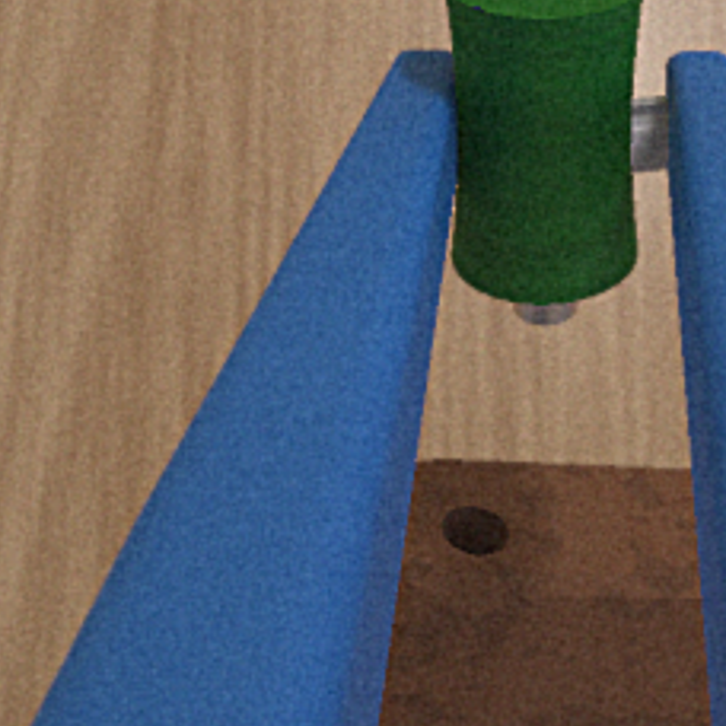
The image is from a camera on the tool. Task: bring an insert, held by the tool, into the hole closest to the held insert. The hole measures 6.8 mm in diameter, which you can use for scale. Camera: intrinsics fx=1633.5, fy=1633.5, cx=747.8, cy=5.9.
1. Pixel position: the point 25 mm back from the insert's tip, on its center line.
(545, 59)
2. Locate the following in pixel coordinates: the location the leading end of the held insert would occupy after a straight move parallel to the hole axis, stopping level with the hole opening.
(473, 548)
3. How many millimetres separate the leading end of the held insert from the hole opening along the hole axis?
28.6 mm
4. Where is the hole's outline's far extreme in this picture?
(482, 508)
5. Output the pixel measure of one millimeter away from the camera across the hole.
7.0
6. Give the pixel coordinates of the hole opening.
(475, 530)
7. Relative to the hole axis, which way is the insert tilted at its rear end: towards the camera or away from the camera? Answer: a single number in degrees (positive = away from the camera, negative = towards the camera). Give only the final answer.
-2
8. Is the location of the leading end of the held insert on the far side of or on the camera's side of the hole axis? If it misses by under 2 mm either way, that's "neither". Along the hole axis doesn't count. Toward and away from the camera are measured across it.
Camera's side
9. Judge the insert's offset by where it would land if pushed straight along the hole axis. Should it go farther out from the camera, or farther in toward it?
Farther out from the camera, 2.6 mm.
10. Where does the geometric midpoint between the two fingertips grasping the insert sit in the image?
(564, 93)
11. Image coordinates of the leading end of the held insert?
(545, 307)
